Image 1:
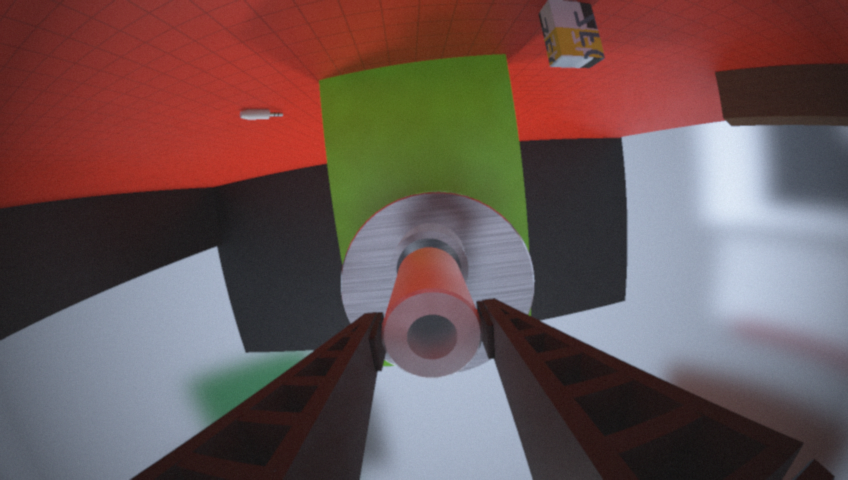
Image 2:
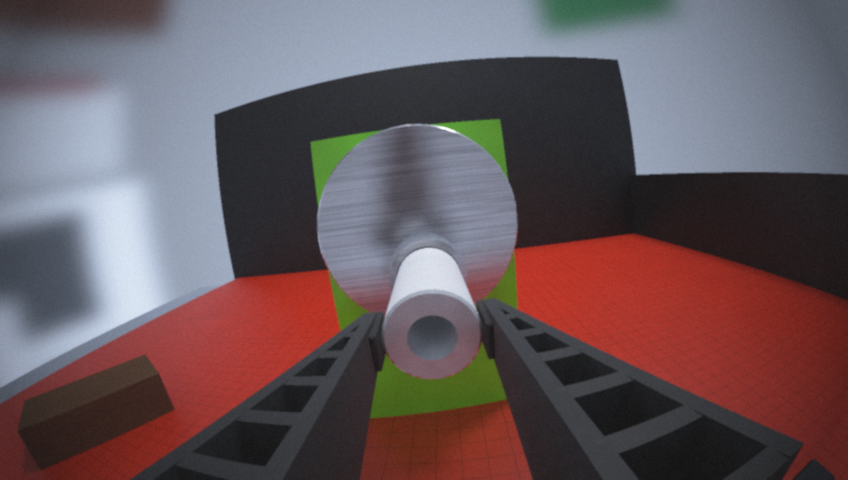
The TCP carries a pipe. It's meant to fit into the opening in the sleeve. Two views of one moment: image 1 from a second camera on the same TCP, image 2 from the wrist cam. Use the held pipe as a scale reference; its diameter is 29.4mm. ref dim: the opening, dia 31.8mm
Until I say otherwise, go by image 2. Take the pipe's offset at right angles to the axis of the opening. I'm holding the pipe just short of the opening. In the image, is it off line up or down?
up
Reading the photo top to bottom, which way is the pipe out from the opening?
Toward the top
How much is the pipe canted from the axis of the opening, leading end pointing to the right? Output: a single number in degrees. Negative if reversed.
3
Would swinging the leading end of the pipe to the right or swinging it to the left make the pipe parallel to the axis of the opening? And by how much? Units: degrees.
3 deg left
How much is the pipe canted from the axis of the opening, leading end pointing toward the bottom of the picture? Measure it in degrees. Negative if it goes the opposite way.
-1
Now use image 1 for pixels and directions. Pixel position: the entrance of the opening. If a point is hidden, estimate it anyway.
(428, 270)
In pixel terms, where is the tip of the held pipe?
(429, 278)
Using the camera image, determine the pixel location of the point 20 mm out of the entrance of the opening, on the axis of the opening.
(427, 283)
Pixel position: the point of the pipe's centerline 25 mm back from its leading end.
(430, 295)
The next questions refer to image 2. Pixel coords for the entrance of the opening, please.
(428, 278)
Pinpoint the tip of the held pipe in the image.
(429, 279)
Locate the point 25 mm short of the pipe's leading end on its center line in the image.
(430, 296)
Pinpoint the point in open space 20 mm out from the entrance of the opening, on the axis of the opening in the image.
(431, 290)
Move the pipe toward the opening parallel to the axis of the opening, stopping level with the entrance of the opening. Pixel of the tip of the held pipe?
(428, 275)
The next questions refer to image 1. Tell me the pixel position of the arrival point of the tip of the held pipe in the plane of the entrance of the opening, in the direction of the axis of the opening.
(429, 273)
